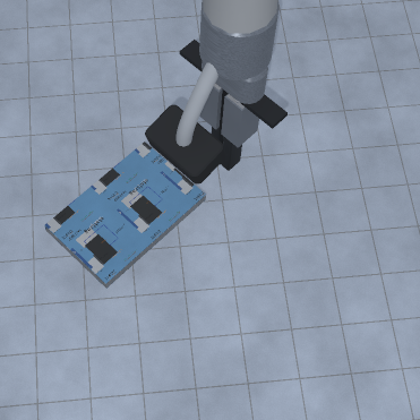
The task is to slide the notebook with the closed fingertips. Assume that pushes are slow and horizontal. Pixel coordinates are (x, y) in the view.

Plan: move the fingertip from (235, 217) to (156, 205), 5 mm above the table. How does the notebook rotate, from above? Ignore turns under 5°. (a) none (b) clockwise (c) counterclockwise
c
